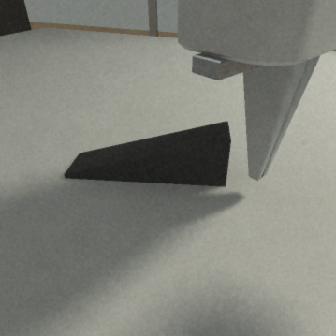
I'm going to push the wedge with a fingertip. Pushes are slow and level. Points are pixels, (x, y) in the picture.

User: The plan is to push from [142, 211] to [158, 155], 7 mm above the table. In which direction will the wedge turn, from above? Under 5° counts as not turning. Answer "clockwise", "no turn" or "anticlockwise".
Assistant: clockwise
